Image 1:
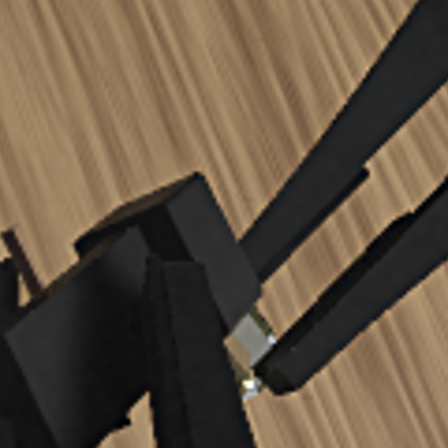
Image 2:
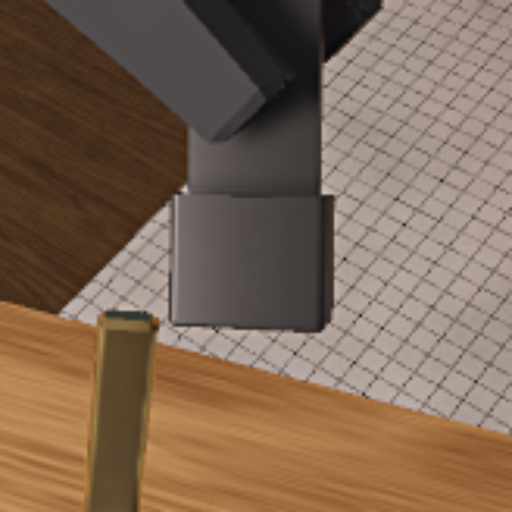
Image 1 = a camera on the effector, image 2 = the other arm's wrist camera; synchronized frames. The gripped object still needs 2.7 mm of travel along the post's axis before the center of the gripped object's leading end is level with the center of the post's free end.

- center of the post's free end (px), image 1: (224, 370)
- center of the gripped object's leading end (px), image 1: (189, 250)
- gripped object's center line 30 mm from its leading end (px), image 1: (52, 380)
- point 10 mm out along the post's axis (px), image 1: (223, 378)
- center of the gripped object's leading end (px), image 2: (252, 323)
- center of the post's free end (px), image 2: (128, 315)
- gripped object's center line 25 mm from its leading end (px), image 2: (257, 4)
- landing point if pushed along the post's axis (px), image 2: (248, 352)
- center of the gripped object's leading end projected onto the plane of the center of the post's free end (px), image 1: (190, 250)
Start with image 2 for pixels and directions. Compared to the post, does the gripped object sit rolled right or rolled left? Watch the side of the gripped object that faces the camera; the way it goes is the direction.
left
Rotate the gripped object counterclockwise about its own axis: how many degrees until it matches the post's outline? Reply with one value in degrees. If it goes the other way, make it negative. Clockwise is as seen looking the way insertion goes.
15
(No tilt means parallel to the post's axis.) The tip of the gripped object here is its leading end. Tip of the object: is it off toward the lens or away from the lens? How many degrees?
Toward the lens, 25°
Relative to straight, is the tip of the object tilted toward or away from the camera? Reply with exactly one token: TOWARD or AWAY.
TOWARD
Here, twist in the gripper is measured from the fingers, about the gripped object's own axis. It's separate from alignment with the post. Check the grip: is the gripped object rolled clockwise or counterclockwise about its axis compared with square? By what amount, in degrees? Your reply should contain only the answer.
counterclockwise, 30 deg
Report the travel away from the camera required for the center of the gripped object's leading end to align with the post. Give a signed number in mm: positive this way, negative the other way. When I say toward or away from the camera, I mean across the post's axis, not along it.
3
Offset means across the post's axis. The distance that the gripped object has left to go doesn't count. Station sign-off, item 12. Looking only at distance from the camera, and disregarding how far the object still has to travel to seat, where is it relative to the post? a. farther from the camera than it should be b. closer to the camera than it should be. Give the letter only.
b
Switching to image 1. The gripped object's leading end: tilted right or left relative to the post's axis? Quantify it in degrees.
right, 17 deg
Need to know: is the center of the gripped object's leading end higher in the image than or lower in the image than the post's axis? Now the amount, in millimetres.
higher, 10 mm
